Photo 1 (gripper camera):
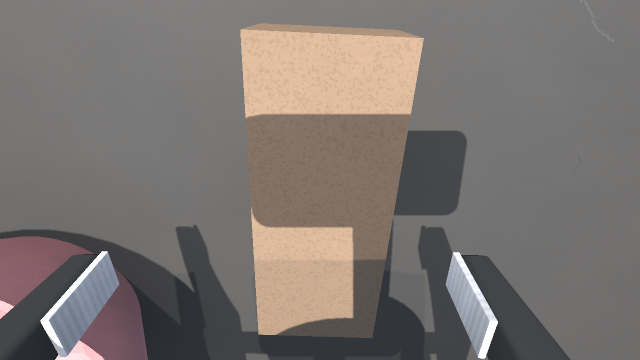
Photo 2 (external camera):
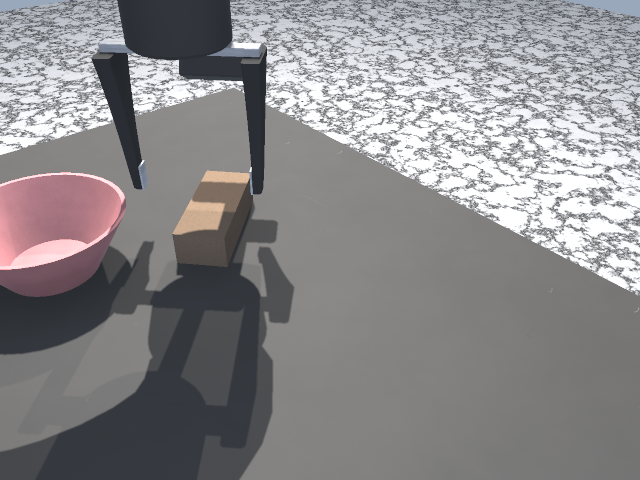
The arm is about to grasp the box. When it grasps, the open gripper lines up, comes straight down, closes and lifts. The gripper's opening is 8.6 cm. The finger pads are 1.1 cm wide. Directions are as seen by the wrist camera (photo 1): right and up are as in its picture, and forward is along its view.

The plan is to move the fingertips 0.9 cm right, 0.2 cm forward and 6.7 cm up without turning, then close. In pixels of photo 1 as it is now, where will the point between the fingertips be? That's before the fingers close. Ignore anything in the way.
(317, 11)

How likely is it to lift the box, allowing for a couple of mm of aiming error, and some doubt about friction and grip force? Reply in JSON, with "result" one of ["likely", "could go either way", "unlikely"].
{"result": "could go either way"}
